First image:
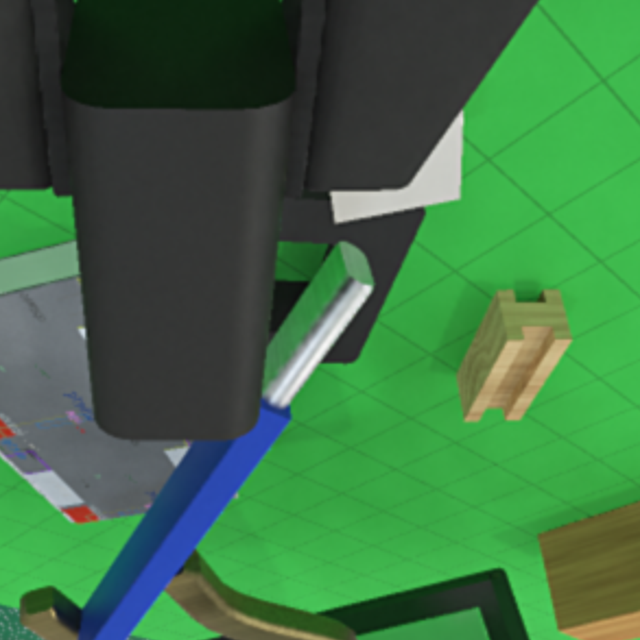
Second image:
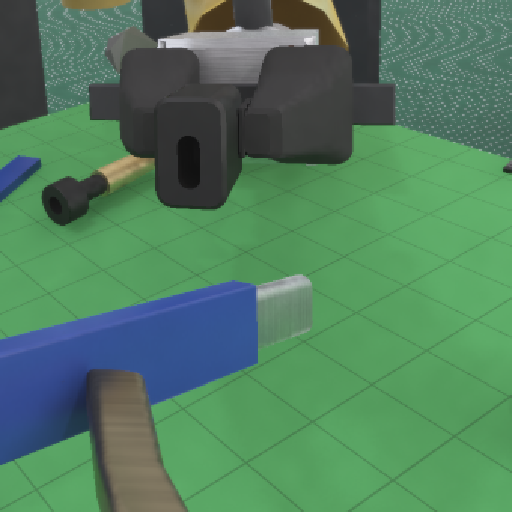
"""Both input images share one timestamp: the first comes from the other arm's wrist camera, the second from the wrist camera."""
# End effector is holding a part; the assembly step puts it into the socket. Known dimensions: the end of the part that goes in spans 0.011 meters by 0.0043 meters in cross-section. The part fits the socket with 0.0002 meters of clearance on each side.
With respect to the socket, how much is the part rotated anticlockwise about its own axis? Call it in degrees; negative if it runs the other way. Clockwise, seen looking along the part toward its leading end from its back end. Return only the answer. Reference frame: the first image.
2

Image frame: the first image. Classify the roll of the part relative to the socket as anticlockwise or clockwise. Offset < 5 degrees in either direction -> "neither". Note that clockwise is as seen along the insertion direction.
neither

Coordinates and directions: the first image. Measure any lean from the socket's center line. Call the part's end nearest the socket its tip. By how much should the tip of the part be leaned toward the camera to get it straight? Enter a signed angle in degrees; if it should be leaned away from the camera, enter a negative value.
11°

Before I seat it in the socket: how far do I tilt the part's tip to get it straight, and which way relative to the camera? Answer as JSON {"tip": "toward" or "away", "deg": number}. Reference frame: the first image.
{"tip": "toward", "deg": 11}

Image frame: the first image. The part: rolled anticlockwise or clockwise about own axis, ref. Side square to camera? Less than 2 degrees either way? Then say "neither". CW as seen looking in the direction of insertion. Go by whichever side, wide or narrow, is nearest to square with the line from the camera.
Clockwise

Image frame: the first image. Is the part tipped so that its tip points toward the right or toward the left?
Its tip points toward the right.

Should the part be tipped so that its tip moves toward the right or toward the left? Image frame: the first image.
Its tip should move toward the left.

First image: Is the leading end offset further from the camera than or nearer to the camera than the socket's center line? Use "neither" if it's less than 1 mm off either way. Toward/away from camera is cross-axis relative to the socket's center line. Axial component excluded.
Further

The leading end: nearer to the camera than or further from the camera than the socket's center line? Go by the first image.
Further
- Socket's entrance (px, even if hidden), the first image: [175, 347]
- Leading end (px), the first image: [356, 263]
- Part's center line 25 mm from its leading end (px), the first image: [256, 405]
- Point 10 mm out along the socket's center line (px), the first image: [175, 418]
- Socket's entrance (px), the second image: [188, 162]
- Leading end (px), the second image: [302, 302]
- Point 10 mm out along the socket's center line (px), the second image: [180, 171]
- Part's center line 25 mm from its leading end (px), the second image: [230, 326]
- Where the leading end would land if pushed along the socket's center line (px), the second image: [303, 289]
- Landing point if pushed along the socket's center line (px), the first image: [367, 208]

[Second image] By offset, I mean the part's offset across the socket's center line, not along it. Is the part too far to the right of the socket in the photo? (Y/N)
Y
